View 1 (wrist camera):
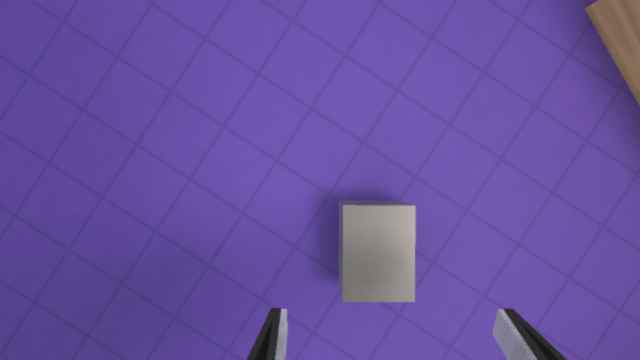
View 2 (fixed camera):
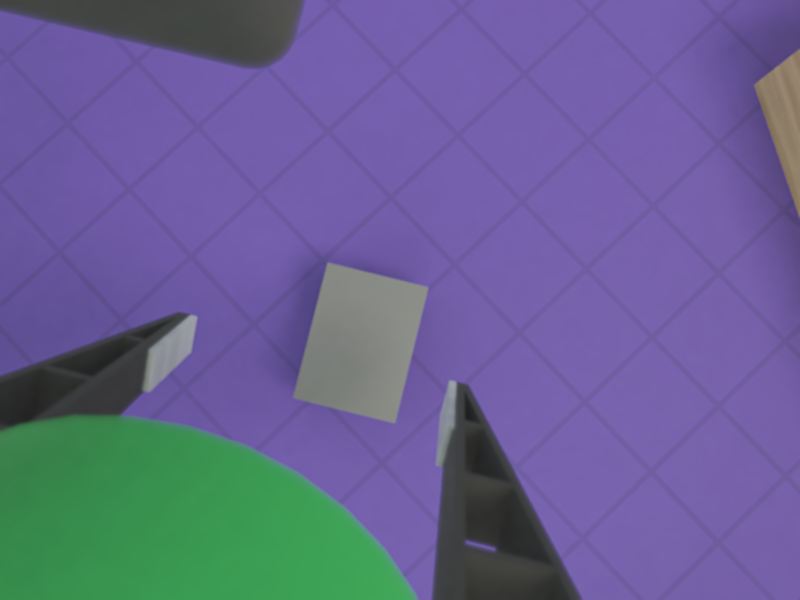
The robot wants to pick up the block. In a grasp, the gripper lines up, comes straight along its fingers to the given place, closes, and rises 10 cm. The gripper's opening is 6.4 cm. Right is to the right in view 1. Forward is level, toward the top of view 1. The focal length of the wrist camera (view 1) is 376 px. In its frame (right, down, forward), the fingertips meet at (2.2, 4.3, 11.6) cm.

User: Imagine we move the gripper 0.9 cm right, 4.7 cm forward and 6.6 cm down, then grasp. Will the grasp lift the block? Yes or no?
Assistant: No

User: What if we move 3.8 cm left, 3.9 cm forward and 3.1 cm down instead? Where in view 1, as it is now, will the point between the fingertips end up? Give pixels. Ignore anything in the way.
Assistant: (276, 189)

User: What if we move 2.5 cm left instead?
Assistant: (308, 321)

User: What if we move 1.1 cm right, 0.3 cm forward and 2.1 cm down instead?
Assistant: (408, 290)
